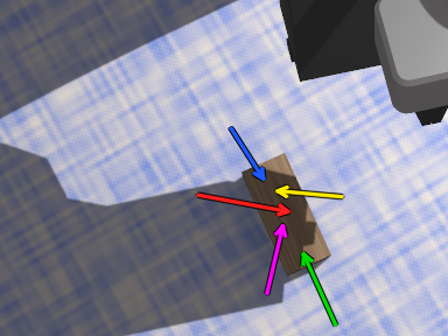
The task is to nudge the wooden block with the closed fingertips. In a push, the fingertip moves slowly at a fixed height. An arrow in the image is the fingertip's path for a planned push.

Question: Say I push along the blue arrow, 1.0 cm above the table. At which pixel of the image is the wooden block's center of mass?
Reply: (286, 214)

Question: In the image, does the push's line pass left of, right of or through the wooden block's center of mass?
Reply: Through it

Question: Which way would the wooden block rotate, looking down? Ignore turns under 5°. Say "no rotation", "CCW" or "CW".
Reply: no rotation
